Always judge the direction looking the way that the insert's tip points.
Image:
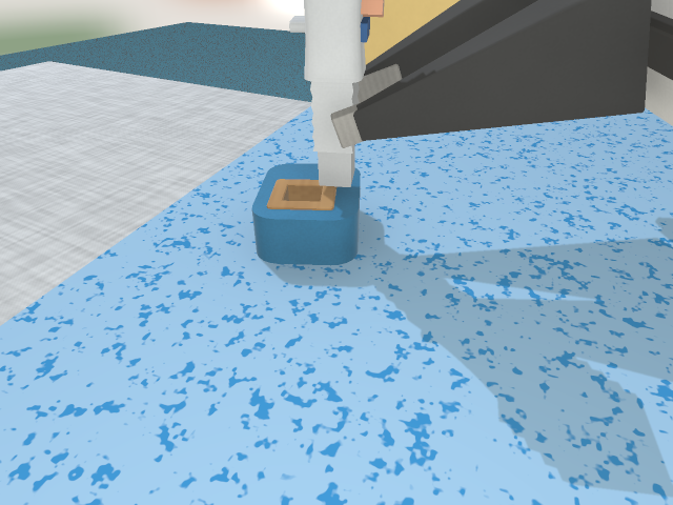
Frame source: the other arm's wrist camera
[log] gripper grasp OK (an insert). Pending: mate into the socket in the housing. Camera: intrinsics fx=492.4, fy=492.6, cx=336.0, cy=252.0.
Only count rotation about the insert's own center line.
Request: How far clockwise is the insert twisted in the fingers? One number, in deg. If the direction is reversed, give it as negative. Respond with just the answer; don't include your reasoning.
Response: 14
